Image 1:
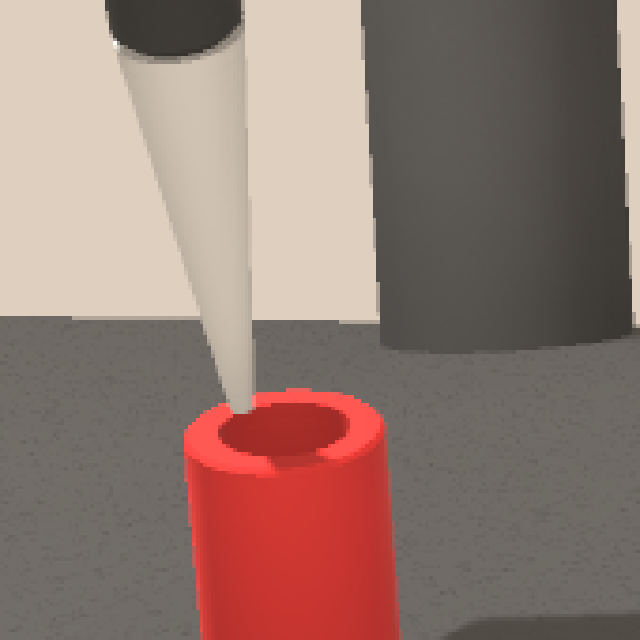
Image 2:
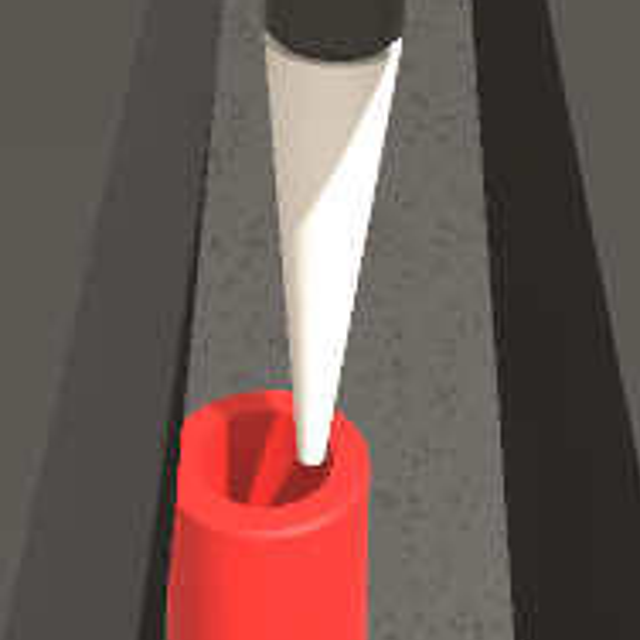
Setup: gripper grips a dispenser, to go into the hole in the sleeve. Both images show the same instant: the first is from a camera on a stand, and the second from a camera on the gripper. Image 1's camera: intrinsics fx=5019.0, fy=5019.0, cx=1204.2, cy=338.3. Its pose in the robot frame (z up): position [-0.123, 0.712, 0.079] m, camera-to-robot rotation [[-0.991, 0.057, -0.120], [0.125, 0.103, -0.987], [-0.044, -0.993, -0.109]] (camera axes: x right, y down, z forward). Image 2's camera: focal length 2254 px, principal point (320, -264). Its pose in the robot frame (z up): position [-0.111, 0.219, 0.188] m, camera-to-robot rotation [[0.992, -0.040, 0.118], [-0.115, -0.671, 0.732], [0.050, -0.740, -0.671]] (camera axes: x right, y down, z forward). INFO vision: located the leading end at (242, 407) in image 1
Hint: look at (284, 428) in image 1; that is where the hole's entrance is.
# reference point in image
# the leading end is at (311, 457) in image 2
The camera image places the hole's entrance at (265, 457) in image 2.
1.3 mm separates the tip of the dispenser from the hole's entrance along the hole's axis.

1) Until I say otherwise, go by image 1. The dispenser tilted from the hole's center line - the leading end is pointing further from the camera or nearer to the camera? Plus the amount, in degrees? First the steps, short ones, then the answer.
Leading end at (242, 407)
30 mm back along its center line: (187, 80)
If it were straight, that would be at (213, 53)
The difference has a component of 19.9 px nearer to the camera
At about 4.47 px/mm, that's 19.9 / 4.47 = 4.5 mm
Its back end leans asin(4.5 / 30) = 9° that way, so its leading end points further from the camera
So: 9° further
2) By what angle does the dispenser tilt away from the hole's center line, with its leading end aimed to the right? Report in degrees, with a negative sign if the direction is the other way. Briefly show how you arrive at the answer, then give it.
Leading end at (242, 407)
30 mm back along its center line: (187, 80)
If it were straight, that would be at (213, 53)
The difference has a component of 28.0 px to the left
At about 13.25 px/mm, that's 28.0 / 13.25 = 2.1 mm
Its back end leans asin(2.1 / 30) = 4° that way, so its leading end points to the right
So: 4
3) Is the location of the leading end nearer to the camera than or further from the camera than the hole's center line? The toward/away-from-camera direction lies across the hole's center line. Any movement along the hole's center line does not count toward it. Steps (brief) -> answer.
Image 1: leading end at (242, 407), hole at (284, 428)
Image 2: leading end at (311, 457), hole at (265, 457)
Let g be the gap along the axis, d the offset away from image 1's camera, and s the offset to the right in image 1
s ≈ -3.2 mm
In image 1 it looks 2.0 mm out along the axis: 0.91 g + 0.41 d = 2.0
In image 2 it looks 0.0 mm out along the axis: 0.74 g - 0.67 d - 0.11 s = 0.0
Solving: g = 1.3 mm, d = 2.0 mm
So: Further
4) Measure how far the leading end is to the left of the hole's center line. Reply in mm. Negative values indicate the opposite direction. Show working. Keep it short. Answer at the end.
Leading end at (242, 407), hole at (284, 428)
Gap along the axis ≈ 1.3 mm
Pushed straight in, it lands at (243, 422)
Its miss has a component of 40.3 px to the left
Scale that way ≈ 12.77 px/mm
Offset = 40.3 / 12.77 = 3.2 mm
So: 3.2
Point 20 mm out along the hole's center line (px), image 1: (266, 195)
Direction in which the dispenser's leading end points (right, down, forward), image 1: [0.04, 0.84, 0.54]
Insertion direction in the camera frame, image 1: [0.00, 0.92, 0.40]
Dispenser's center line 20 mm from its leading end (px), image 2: (323, 218)
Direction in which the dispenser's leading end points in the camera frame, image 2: [-0.05, 0.96, 0.27]
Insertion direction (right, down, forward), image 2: [-0.01, 0.91, 0.42]
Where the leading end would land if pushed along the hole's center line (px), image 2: (311, 470)
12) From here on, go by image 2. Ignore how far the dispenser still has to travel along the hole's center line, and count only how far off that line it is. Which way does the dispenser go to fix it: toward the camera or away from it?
Away from the camera, 1.4 mm.
